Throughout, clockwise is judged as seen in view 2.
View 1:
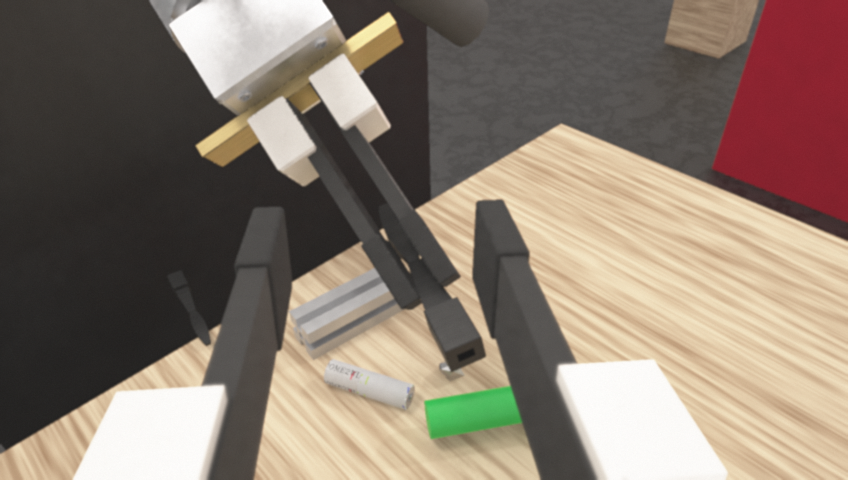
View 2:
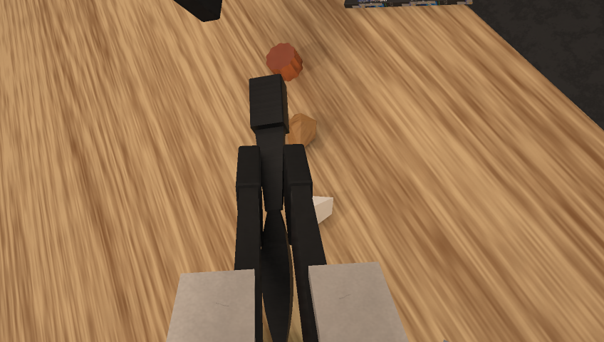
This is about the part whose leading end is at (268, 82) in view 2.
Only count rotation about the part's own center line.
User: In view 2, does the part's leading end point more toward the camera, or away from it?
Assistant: Away

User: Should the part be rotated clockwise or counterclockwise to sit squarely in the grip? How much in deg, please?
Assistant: Clockwise, 15°

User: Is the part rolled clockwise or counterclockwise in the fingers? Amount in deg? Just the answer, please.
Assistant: Counterclockwise, 15°
